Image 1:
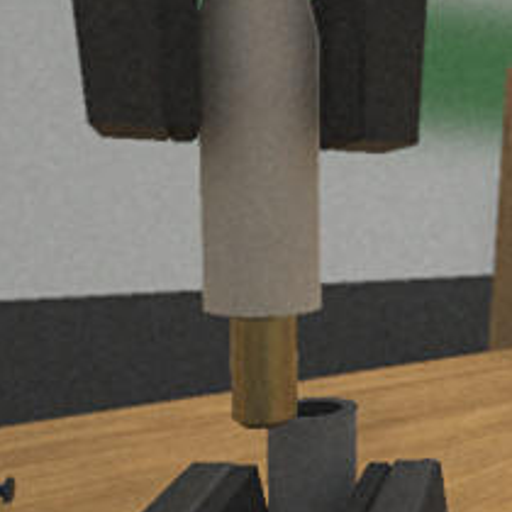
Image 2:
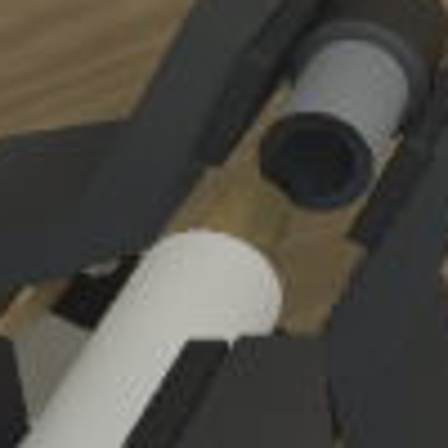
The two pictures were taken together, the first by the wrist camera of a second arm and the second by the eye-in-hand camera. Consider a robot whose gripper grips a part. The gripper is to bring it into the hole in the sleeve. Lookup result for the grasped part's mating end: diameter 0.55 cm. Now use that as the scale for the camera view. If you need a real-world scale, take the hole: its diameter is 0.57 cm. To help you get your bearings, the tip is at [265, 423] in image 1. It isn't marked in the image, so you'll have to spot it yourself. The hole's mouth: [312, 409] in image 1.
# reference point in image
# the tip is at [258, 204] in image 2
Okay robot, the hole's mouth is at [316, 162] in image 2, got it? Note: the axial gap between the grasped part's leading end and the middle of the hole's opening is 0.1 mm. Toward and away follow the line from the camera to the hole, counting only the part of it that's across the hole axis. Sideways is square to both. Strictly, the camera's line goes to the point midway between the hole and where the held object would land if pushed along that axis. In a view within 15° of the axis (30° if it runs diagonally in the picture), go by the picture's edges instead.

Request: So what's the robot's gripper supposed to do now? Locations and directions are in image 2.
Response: Move the part 2 mm right and 5 mm closer to the camera. Then slide it straight in.
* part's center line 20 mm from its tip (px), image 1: [262, 209]
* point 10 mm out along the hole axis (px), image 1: [311, 311]
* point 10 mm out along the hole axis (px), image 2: [275, 238]
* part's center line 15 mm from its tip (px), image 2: [188, 328]
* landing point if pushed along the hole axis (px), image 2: [259, 203]
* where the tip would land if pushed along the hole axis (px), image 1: [265, 424]

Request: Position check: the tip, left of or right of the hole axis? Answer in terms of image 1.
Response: left

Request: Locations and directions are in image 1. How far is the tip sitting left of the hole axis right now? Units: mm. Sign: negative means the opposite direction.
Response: +4
